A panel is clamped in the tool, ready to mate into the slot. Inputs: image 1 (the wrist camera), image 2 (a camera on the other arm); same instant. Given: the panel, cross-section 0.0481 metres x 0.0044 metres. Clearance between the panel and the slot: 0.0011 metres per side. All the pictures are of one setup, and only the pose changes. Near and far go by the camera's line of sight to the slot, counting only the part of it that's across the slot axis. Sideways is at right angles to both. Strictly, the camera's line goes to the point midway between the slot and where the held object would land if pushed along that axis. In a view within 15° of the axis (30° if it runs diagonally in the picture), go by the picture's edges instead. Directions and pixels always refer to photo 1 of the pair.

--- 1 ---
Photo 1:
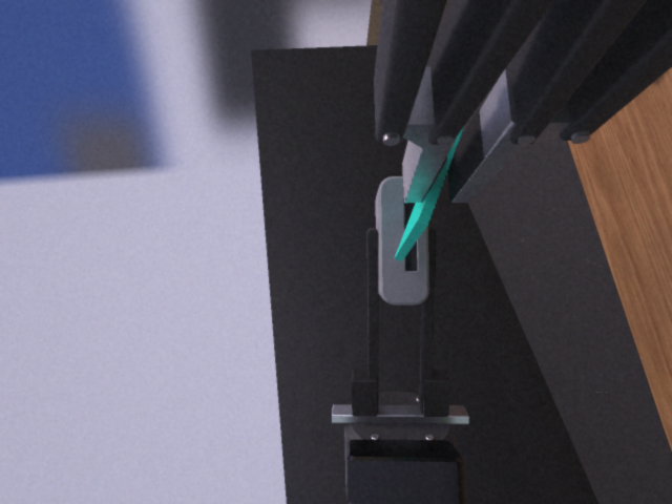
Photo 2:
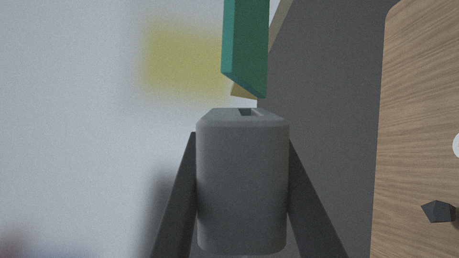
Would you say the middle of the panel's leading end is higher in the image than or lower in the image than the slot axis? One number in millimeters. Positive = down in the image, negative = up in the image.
-2.5
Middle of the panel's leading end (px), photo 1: [413, 220]
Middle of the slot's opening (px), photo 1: [410, 226]
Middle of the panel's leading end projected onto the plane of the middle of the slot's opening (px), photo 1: [410, 222]
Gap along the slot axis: 9.9 mm

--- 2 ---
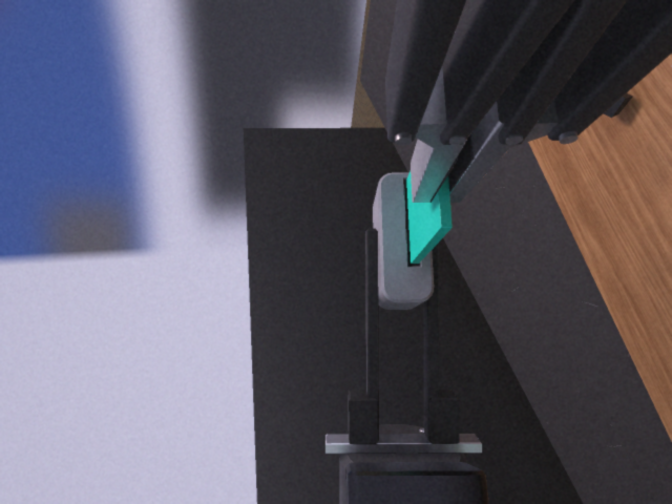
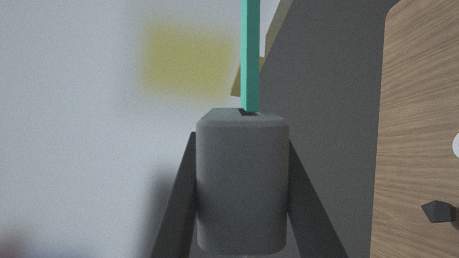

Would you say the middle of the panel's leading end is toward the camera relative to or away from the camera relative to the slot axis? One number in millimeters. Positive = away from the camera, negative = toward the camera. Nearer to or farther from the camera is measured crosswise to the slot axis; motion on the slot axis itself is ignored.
0.0
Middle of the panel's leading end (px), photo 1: [412, 220]
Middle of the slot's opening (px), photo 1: [412, 221]
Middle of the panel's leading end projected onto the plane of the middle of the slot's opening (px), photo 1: [412, 221]
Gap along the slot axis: 1.2 mm

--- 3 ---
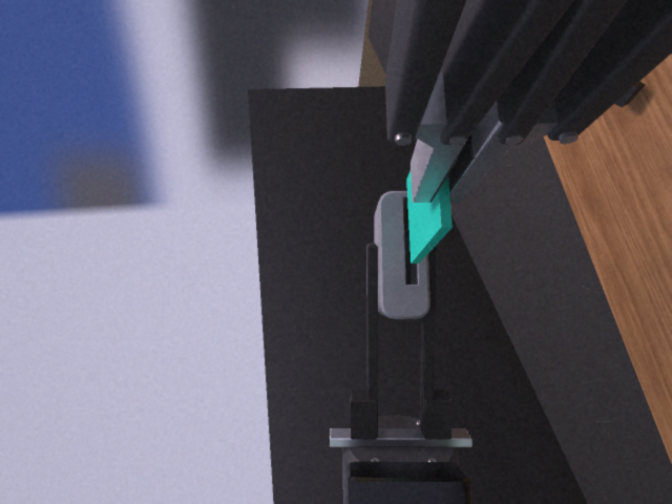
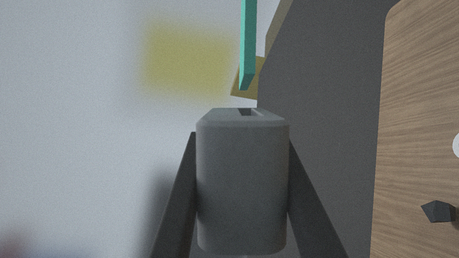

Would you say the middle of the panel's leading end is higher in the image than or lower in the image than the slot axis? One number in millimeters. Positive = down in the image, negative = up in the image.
-9.1
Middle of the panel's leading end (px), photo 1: [412, 220]
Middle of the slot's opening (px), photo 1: [410, 240]
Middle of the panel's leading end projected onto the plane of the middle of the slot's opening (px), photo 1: [409, 224]
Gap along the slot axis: 11.8 mm

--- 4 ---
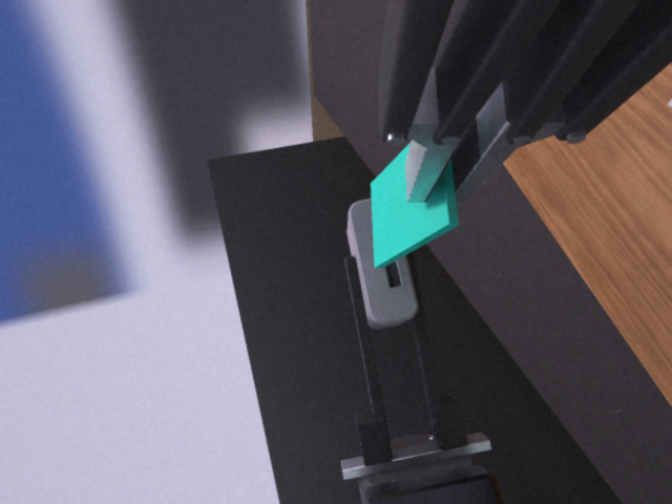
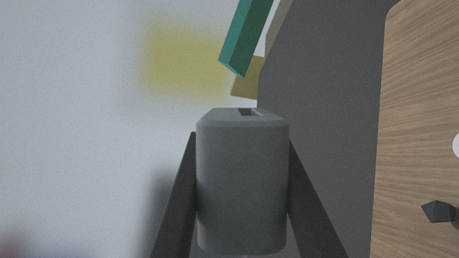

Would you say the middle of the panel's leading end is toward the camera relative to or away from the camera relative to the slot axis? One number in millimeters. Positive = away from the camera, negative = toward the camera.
2.9
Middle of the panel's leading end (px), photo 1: [376, 224]
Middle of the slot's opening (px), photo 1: [386, 243]
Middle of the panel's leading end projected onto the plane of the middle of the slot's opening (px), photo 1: [373, 234]
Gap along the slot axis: 17.4 mm

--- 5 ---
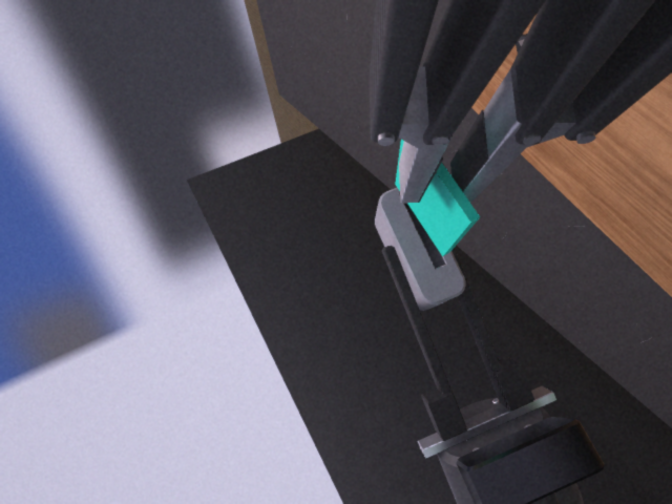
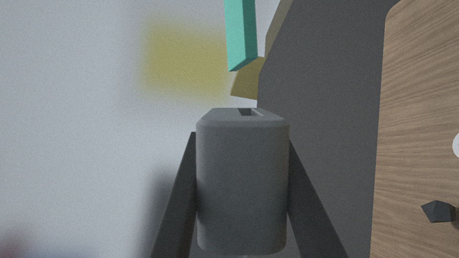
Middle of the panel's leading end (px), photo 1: [421, 217]
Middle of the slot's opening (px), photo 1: [422, 227]
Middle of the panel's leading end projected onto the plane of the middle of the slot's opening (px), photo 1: [416, 227]
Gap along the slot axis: 19.0 mm

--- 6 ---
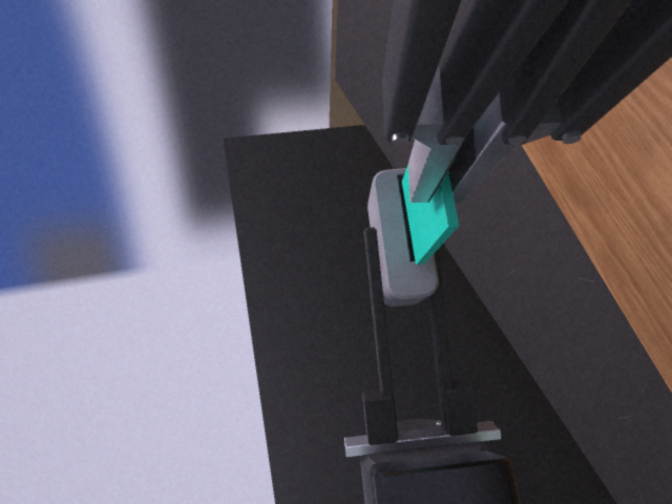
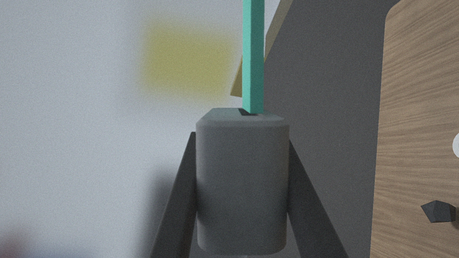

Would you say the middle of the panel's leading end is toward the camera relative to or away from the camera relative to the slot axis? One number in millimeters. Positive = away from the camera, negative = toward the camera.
-2.2
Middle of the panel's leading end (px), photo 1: [412, 221]
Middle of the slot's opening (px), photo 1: [410, 216]
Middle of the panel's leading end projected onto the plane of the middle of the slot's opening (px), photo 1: [412, 222]
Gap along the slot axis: 0.5 mm
